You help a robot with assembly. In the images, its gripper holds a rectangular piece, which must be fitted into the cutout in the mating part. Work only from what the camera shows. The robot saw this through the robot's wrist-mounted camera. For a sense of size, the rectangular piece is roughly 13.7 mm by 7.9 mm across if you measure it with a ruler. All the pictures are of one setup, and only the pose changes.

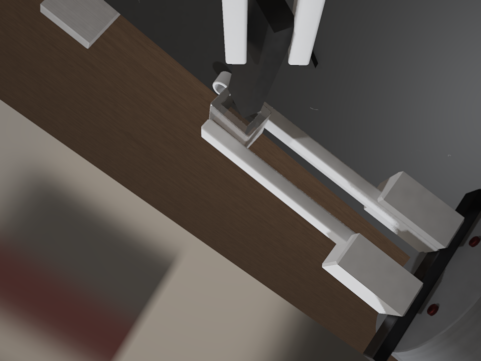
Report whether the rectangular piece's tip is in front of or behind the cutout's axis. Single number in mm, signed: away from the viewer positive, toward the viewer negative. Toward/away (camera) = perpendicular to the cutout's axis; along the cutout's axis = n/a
0.0
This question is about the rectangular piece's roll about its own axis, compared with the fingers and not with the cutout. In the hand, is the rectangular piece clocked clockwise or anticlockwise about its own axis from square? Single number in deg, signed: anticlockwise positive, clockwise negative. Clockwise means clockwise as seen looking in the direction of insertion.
+27
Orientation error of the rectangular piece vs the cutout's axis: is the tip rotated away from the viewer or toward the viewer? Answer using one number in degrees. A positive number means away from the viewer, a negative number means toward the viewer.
-3

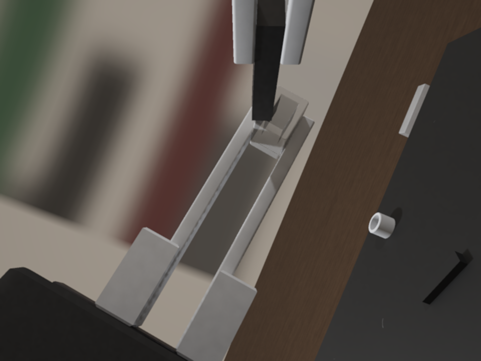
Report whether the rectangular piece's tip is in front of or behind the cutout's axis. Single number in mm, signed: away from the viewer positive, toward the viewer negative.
-5.3
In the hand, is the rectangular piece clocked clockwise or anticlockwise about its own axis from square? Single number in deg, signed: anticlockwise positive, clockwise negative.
0
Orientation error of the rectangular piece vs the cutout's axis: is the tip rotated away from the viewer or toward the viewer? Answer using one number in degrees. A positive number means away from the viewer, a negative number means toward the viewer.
-1

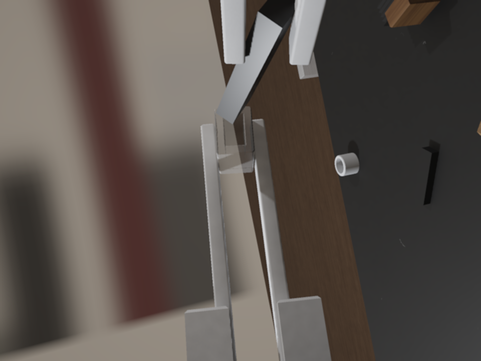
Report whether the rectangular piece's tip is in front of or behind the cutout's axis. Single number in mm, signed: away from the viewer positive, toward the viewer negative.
+4.6
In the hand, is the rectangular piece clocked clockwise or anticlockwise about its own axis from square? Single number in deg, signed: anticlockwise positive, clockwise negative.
-29
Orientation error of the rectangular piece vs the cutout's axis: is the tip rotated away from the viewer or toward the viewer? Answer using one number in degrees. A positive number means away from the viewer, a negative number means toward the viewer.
-2

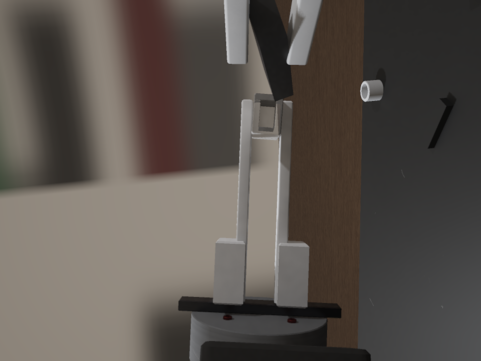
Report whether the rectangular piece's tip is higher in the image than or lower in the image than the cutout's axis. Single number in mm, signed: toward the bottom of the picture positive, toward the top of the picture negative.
-2.2
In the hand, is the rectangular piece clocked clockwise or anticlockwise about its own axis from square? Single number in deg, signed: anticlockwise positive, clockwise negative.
+19
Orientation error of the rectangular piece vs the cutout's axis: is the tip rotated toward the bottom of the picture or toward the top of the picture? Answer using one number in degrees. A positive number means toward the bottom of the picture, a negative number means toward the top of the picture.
+3

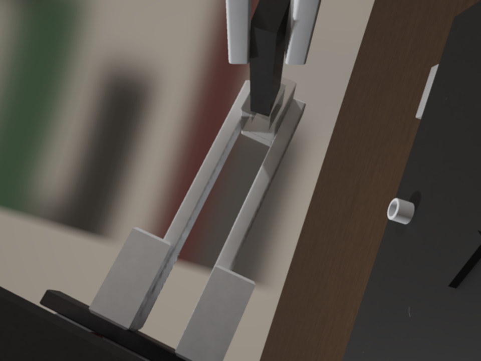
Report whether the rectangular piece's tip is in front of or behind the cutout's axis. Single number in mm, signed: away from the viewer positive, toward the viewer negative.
-2.8
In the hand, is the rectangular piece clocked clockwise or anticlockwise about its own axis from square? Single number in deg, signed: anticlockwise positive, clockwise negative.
-19
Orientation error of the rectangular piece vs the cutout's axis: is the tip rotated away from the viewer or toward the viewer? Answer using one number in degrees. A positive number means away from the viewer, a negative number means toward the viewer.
+3

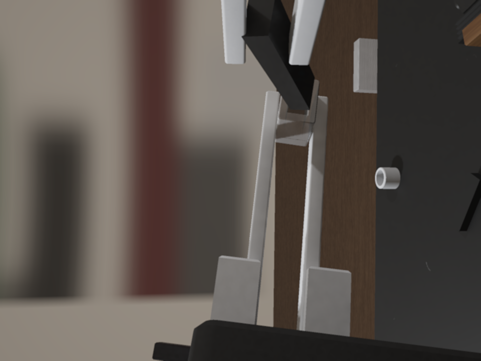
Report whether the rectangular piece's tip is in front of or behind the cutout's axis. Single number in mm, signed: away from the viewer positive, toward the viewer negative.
-5.1
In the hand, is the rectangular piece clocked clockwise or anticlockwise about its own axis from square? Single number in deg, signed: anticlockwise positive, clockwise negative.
-10
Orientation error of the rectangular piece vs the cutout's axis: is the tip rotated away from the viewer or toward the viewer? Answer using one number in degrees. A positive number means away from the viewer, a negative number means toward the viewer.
+12

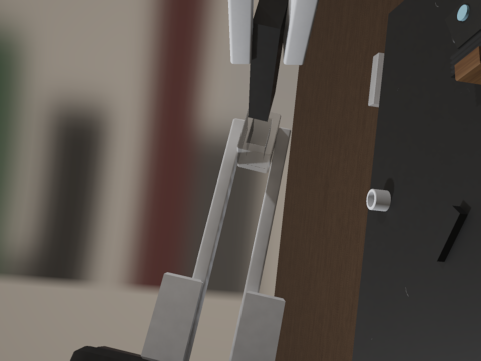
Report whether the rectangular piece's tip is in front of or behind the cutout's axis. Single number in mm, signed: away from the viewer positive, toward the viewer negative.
-0.1
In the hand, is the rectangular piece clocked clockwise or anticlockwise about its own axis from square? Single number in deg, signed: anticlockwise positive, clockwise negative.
-14
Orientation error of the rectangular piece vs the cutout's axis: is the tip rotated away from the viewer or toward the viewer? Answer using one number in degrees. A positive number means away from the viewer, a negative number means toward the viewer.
0

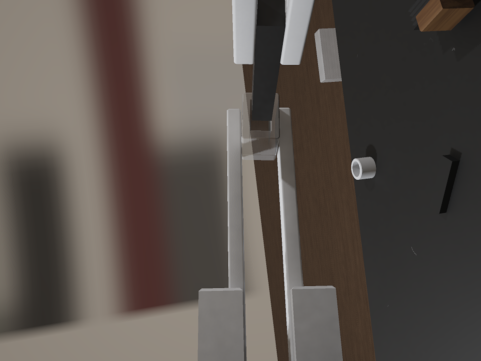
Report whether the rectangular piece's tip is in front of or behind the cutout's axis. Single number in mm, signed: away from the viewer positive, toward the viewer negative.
0.0
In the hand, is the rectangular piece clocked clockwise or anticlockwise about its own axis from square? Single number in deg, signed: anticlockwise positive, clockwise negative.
0
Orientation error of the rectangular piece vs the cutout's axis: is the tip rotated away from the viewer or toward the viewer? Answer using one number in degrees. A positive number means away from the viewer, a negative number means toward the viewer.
0
